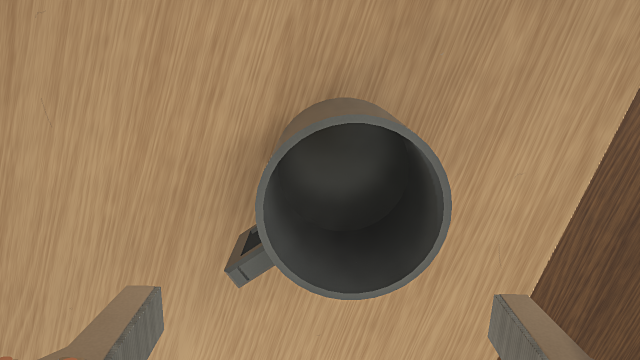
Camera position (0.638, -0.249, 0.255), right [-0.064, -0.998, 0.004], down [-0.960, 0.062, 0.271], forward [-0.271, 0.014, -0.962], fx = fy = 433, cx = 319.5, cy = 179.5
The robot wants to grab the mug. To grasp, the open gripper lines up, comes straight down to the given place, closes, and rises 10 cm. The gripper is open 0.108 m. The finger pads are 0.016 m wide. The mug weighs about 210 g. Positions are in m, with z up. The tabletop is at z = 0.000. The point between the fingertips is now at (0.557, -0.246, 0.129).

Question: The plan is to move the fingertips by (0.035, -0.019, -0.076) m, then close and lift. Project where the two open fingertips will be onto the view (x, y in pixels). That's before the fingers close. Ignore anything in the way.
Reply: (245, 150) and (471, 156)

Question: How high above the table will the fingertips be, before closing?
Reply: 0.053 m

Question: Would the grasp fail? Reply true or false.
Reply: false

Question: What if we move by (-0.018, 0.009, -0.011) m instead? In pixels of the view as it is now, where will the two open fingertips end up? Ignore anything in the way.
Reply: (156, 335) and (452, 342)

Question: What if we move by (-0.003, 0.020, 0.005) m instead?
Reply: (97, 329) and (434, 336)
